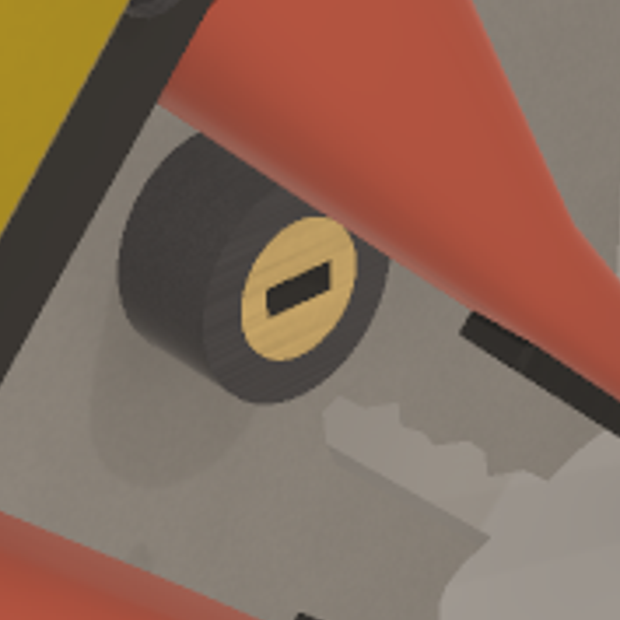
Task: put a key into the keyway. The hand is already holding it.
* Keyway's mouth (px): (299, 289)
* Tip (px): (335, 414)
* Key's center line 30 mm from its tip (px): (593, 557)
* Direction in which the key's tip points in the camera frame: [-0.71, -0.45, 0.54]
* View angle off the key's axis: 49.6 degrees
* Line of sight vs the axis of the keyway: 49.3 degrees
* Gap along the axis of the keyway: 8.0 mm
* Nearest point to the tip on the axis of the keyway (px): (363, 326)
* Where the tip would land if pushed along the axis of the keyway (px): (272, 375)

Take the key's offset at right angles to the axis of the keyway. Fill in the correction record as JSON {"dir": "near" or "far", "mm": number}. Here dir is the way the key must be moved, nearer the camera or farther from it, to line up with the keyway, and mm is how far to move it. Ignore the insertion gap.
{"dir": "near", "mm": 2.6}

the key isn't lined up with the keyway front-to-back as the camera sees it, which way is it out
back, away from the camera

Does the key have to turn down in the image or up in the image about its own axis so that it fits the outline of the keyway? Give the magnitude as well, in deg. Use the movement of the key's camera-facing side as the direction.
Up, 19.5 degrees
